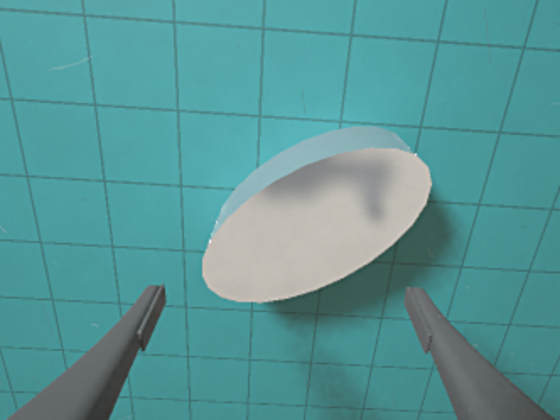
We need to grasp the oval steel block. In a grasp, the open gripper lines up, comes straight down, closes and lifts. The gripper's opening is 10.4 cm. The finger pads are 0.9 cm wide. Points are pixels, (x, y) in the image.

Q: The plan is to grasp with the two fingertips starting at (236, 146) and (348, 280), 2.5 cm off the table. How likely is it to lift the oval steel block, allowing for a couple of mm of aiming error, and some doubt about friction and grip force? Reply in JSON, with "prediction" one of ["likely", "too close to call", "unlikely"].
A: {"prediction": "too close to call"}
